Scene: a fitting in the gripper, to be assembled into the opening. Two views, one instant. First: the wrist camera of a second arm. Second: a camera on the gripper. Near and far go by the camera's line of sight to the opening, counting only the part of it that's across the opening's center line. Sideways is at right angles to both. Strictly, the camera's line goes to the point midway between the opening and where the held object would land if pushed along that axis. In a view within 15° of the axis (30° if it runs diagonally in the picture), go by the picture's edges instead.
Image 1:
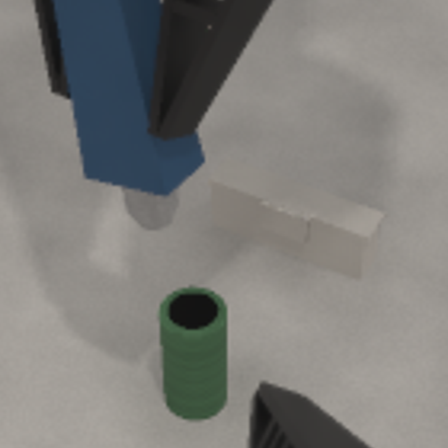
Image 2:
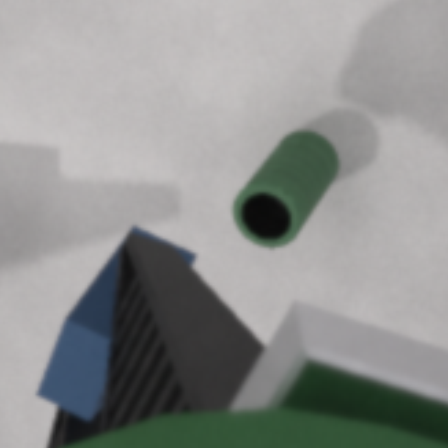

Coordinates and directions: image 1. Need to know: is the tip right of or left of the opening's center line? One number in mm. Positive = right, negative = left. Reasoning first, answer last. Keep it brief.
Tip at (156, 220), opening at (193, 310)
Gap along the axis ≈ 30.1 mm
Pushed straight in, it lands at (163, 338)
Its miss has a component of 30.5 px left
Scale that way ≈ 5.16 px/mm
Offset = 30.5 / 5.16 = 5.9 mm
=> -5.9
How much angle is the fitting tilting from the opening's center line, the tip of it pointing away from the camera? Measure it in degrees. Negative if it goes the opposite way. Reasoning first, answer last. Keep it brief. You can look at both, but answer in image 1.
Tip at (156, 220)
30 mm back along its center line: (118, 55)
If it were straight, that would be at (146, 72)
The difference has a component of 22.1 px away from the camera
At about 3.98 px/mm, that's 22.1 / 3.98 = 5.6 mm
Its rear end leans asin(5.6 / 30) = 11° that way, so its tip points toward the camera
=> -11
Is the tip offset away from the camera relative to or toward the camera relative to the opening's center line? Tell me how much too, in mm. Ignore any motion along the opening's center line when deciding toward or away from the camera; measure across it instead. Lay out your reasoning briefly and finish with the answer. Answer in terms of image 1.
Image 1: tip at (156, 220), opening at (193, 310)
Image 2: tip at (162, 267), opening at (265, 216)
Let g be the gap along the axis, d the offset away from image 1's camera, and s the offset to the right in image 1
s ≈ -5.9 mm
In image 1 it looks 15.5 mm out along the axis: 0.69 g + 0.73 d + 0.01 s = 15.5
In image 2 it looks 17.0 mm out along the axis: 0.53 g - 0.63 d + 0.56 s = 17.0
Solving: g = 30.0 mm, d = -7.0 mm
=> toward, 7.0 mm
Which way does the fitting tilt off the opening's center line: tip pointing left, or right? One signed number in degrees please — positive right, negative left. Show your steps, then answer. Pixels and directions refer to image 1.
Tip at (156, 220)
30 mm back along its center line: (118, 55)
If it were straight, that would be at (146, 72)
The difference has a component of 27.8 px left
At about 6.53 px/mm, that's 27.8 / 6.53 = 4.3 mm
Its rear end leans asin(4.3 / 30) = 8° that way, so its tip points right
=> +8
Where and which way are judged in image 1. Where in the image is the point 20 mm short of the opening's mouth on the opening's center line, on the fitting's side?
(190, 234)
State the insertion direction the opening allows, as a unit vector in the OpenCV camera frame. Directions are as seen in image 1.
[0.01, 0.59, 0.80]
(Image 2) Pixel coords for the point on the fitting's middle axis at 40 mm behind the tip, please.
(89, 355)
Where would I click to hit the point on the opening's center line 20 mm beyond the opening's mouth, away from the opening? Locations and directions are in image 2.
(229, 266)
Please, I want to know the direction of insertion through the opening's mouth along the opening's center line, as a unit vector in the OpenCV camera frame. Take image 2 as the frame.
[0.41, -0.45, 0.79]
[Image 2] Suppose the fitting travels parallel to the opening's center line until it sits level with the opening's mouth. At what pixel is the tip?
(223, 193)
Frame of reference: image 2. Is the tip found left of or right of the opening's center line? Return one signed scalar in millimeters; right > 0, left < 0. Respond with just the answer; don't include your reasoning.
-9.0
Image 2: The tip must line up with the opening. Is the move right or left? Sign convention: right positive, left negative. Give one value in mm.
+9.0
